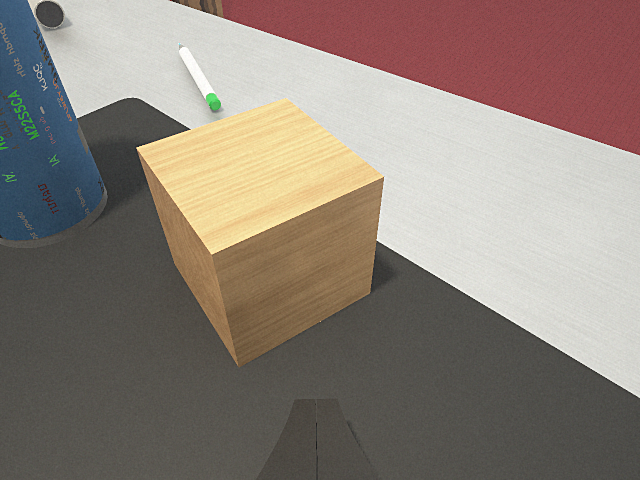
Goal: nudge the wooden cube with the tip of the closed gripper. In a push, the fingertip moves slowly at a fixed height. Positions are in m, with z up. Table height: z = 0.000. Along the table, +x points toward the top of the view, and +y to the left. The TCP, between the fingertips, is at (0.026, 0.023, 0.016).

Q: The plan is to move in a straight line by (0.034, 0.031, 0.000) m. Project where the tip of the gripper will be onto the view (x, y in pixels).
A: (226, 320)

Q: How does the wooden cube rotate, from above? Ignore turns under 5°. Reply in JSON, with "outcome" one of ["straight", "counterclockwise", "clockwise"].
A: {"outcome": "clockwise"}

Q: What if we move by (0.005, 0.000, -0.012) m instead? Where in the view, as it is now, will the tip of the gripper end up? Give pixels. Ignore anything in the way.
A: (316, 419)

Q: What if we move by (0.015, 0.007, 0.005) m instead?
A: (293, 363)

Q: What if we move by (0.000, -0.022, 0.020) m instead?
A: (400, 383)

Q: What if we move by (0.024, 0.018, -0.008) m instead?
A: (263, 357)
